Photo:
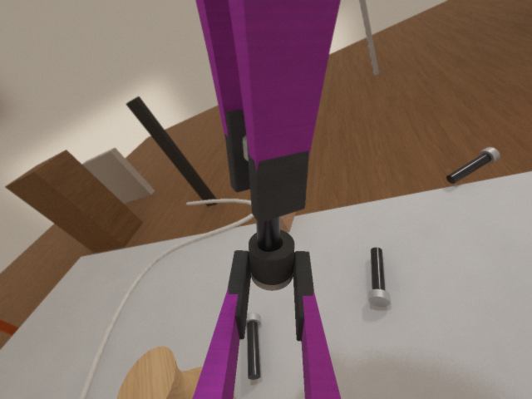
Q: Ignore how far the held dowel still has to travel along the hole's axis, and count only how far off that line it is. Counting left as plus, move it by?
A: -1.4 mm
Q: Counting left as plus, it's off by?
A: 1.4 mm
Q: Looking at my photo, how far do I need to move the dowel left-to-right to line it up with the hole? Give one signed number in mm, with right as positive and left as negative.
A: +1.4 mm
